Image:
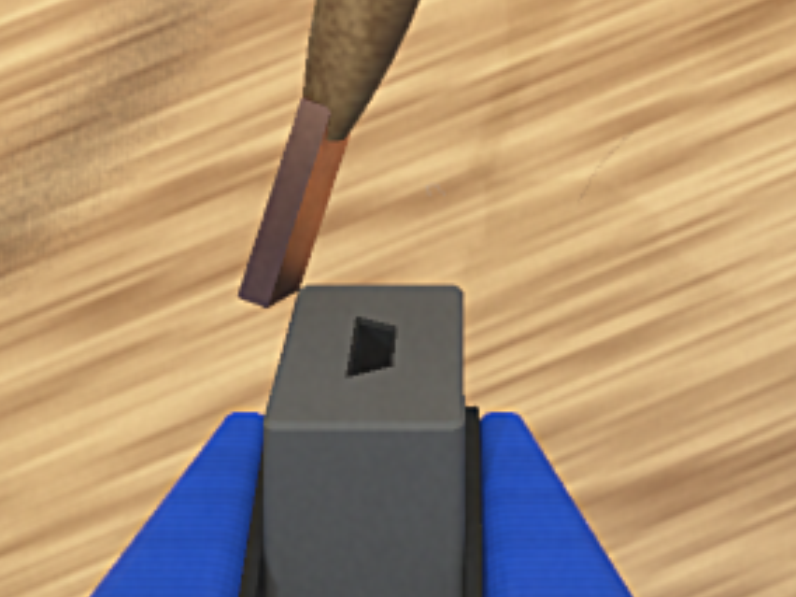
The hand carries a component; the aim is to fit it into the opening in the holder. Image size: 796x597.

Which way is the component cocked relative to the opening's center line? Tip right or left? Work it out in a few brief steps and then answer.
Tip at (272, 292)
20 mm back along its center line: (342, 75)
If it were straight, that would be at (270, 66)
The difference has a component of 72.6 px right
At about 11.7 px/mm, that's 72.6 / 11.7 = 6.2 mm
Its tail end leans asin(6.2 / 20) = 18° that way, so its tip points left
So: left
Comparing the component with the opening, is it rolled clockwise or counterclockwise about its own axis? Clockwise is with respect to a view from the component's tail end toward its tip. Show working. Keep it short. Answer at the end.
Across its tip, its midline runs from (260, 285) to (283, 300)
Matched to the opening, that would run from (258, 288) to (285, 297)
So it's rolled about 27° clockwise
So: clockwise
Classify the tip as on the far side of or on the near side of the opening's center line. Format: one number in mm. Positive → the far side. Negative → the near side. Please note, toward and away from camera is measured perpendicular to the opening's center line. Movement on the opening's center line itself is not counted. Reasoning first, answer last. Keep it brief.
Tip at (272, 292), opening at (373, 345)
Gap along the axis ≈ 0.9 mm
Pushed straight in, it lands at (272, 302)
Its miss has a component of 49.9 px to the far side
Scale that way ≈ 6.53 px/mm
Offset = 49.9 / 6.53 = 7.6 mm
So: 7.6
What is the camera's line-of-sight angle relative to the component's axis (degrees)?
62
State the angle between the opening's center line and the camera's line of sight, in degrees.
60
